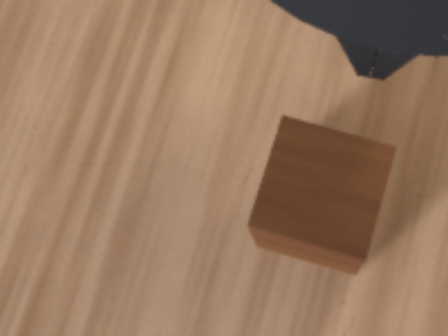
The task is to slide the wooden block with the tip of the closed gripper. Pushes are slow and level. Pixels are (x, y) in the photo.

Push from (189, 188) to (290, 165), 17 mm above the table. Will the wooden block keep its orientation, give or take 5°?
No.
